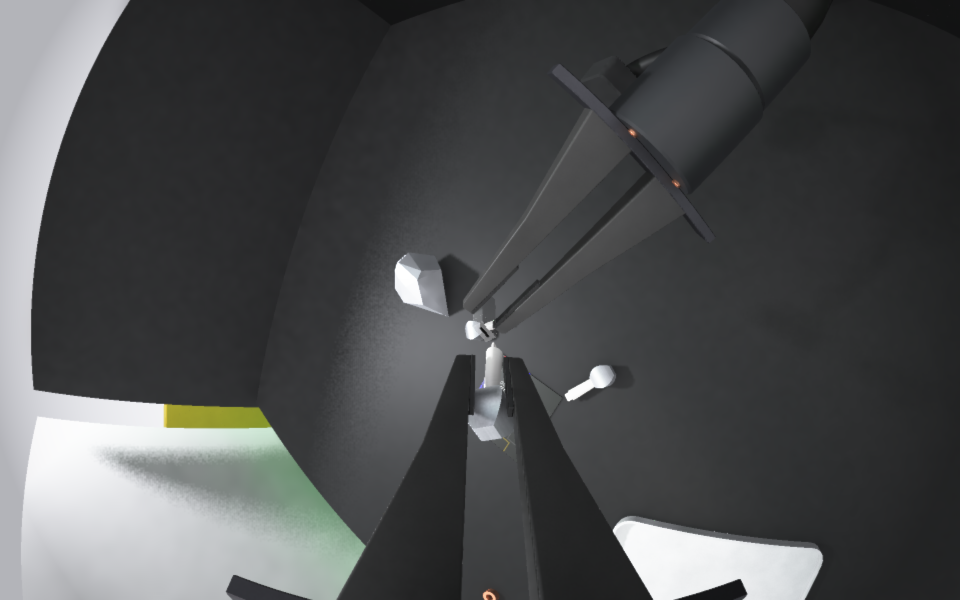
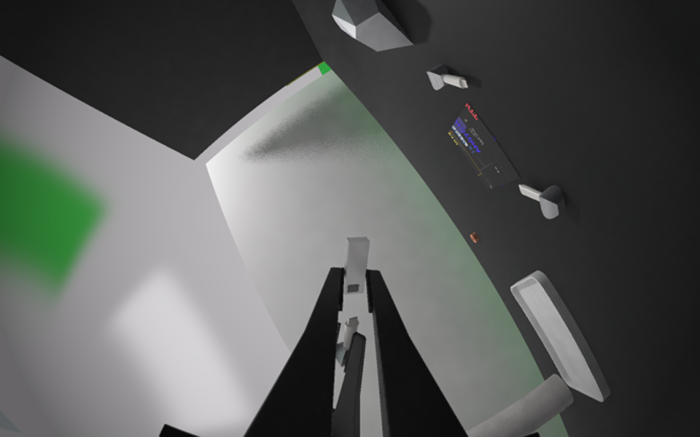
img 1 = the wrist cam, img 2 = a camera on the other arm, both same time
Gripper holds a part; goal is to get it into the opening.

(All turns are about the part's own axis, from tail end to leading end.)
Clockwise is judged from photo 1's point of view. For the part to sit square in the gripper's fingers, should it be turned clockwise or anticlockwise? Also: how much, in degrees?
26° clockwise

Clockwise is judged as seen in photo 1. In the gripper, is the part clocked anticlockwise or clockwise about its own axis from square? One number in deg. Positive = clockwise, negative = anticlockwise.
-26

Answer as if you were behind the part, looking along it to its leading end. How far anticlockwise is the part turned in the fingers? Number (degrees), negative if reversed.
26
